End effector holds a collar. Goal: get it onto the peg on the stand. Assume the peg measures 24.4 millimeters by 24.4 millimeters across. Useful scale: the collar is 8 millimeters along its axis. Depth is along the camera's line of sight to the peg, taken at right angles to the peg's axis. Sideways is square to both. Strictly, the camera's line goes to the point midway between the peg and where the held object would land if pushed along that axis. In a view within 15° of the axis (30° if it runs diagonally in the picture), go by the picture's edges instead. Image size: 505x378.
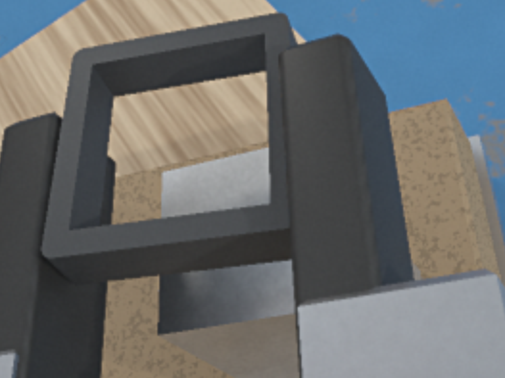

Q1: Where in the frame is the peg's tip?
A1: (235, 233)

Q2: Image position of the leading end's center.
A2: (192, 159)

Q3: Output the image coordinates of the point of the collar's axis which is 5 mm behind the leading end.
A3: (179, 139)

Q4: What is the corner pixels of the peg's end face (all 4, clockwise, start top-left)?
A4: (162, 172), (309, 137), (325, 308), (157, 335)

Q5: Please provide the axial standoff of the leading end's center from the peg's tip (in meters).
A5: 0.014 m

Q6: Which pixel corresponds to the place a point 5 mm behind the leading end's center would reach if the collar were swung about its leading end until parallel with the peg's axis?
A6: (174, 143)

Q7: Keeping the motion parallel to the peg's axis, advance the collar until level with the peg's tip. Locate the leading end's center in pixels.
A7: (237, 200)

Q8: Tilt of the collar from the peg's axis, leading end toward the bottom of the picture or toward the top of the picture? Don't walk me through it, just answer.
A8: Down

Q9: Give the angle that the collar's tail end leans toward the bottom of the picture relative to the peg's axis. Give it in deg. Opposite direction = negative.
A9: -9

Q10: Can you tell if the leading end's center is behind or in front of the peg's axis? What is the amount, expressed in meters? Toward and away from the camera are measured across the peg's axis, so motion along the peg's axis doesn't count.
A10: Behind, 0.003 m

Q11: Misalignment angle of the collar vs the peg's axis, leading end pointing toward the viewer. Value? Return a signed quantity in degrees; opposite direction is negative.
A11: -3

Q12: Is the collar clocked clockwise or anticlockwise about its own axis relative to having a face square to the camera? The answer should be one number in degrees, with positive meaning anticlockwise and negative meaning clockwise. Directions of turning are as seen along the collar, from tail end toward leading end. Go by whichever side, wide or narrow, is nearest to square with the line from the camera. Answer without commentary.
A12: -29

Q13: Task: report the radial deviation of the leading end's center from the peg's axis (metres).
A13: 0.005 m
